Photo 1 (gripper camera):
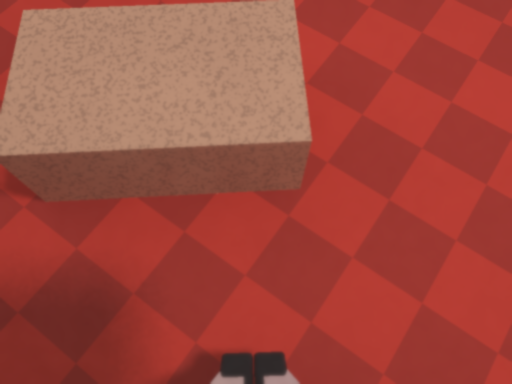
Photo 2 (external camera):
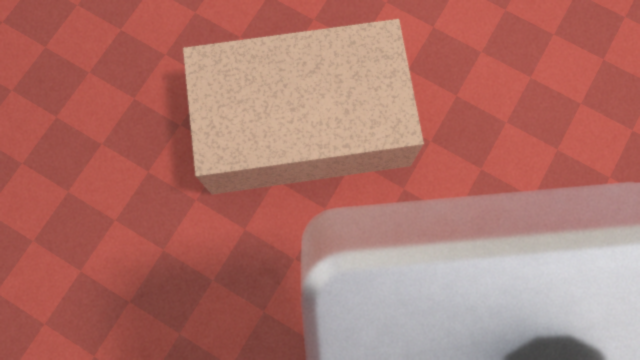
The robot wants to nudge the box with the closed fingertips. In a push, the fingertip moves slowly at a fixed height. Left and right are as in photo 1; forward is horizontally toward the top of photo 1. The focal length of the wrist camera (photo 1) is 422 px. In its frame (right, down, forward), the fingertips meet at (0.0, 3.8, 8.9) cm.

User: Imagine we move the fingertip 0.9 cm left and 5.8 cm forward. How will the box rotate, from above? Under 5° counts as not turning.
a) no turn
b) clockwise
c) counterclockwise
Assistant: c

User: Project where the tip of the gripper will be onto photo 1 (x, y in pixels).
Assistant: (218, 133)
